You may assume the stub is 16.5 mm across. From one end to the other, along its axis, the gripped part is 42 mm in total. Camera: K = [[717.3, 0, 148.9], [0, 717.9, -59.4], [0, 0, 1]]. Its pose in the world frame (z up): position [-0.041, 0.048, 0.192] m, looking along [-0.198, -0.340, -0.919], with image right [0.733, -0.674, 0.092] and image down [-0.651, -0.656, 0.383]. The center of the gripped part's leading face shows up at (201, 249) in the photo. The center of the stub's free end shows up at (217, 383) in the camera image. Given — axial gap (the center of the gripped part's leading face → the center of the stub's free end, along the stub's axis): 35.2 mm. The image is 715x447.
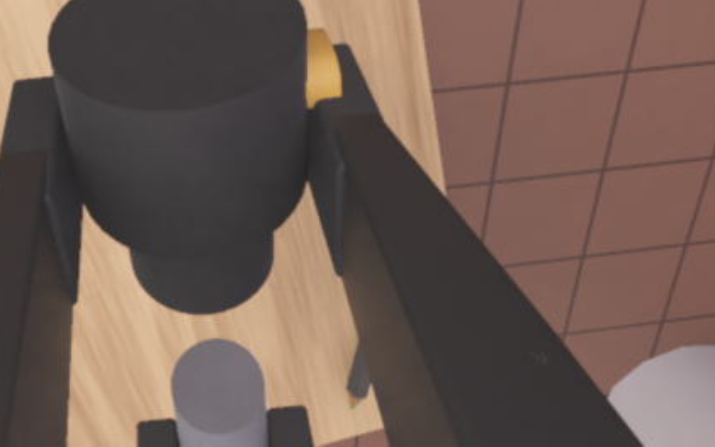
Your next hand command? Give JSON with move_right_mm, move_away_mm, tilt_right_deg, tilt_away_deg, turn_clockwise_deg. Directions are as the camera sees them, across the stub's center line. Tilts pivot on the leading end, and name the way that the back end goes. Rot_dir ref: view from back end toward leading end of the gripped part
{"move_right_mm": 0.0, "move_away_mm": -0.1, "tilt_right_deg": 0, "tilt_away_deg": 0, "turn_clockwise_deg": 0}

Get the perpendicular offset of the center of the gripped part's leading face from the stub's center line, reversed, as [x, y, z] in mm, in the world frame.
[0.0, 0.0, 0.1]

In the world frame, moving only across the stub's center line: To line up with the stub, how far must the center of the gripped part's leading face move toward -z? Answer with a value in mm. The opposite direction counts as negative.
-0.1

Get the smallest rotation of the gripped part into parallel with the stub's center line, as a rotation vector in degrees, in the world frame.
[0, 0, 0]

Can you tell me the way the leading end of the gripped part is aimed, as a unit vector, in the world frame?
[-0.58, -0.81, -0.09]
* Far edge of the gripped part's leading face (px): (195, 193)
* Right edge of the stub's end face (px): (264, 379)
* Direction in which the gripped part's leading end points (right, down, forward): [0.11, 0.87, 0.47]
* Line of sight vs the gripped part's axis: 38 degrees
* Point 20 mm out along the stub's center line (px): (209, 312)
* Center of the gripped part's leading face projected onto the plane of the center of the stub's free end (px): (217, 383)
